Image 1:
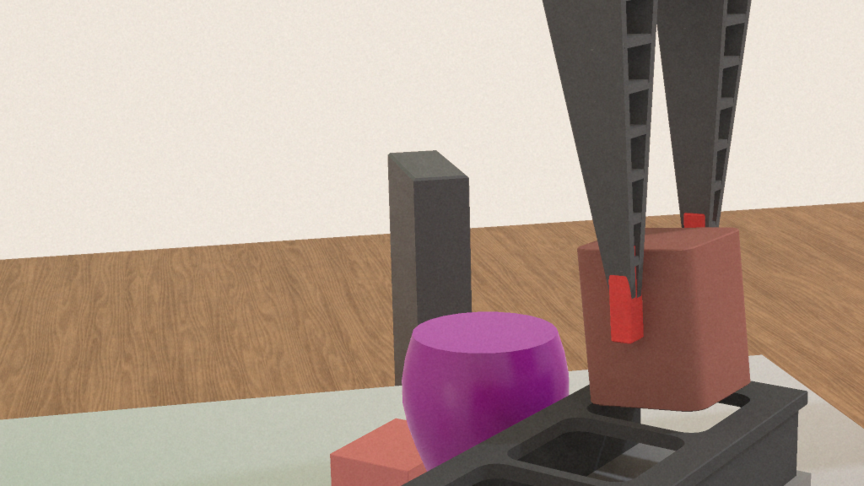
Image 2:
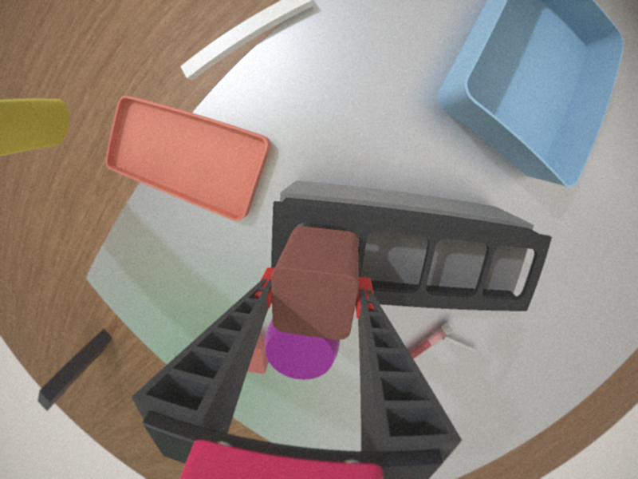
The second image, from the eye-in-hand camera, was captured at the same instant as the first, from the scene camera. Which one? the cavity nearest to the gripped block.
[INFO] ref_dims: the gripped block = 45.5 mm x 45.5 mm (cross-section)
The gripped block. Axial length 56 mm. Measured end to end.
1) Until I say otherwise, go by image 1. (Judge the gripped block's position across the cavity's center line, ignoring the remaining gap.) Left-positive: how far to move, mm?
0.8 mm
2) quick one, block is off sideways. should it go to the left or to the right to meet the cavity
to the left
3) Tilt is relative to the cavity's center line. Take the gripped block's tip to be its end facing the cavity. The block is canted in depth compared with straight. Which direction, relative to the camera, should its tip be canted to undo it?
Away from the camera
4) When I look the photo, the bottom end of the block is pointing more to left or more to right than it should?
right
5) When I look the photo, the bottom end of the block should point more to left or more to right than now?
left
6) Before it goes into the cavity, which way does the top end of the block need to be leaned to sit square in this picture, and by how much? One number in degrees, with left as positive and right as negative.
-5°
